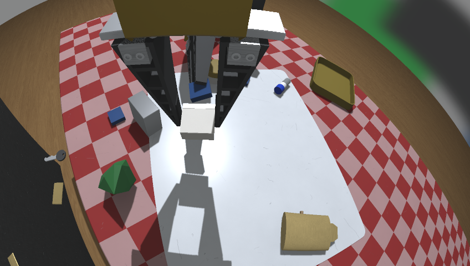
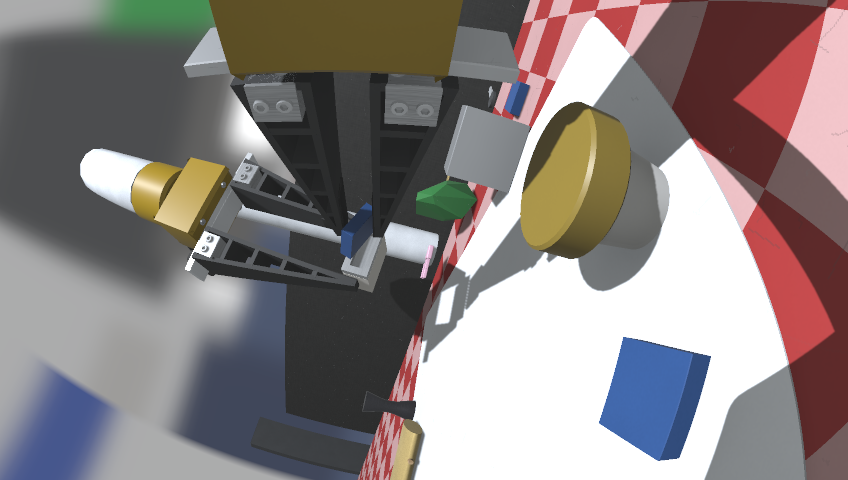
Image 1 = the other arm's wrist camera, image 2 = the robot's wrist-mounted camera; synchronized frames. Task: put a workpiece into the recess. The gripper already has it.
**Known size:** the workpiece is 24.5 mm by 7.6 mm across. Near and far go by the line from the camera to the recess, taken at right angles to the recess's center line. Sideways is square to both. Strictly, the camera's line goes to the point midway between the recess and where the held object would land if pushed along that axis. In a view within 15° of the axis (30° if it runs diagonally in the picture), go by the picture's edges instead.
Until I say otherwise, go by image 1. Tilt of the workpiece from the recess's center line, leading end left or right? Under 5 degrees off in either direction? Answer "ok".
right
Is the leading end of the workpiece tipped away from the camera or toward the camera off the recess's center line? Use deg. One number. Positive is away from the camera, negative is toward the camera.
-9.5
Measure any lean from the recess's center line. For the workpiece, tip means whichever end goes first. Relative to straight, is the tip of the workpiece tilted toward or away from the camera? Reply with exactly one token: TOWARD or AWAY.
TOWARD
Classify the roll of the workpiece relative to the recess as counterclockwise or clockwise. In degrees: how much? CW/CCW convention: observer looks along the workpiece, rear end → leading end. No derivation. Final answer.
clockwise, 14.4 degrees
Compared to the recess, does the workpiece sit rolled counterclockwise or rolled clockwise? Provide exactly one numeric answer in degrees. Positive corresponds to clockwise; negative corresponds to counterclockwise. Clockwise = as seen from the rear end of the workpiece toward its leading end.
14.4
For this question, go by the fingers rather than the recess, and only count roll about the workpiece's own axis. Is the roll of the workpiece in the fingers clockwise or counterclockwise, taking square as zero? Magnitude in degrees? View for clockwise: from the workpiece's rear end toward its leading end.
clockwise, 30.4 degrees
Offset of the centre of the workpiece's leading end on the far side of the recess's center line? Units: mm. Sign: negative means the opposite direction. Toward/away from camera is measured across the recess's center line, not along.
-1.6
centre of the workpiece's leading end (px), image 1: x=201, y=98
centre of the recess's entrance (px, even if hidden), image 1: x=199, y=107
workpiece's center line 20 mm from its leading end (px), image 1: x=199, y=85
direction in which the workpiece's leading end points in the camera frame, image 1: [0.21, 0.83, -0.51]
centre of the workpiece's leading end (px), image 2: x=356, y=242
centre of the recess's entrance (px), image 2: x=362, y=249
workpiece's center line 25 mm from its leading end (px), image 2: x=359, y=219
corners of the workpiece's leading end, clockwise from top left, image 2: x=363, y=227, x=372, y=233, x=350, y=259, x=340, y=253
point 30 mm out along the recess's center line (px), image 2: x=355, y=228
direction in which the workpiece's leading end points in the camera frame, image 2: [-0.21, 0.54, 0.82]
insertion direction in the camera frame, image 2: [-0.02, 0.43, 0.90]
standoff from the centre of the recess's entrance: 12.3 mm
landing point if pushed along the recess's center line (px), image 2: x=359, y=250
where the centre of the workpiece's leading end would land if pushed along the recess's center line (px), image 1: x=200, y=107
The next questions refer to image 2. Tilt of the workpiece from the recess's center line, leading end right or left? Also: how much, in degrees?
left, 13.2 degrees
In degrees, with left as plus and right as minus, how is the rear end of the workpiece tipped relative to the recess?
-13.2°
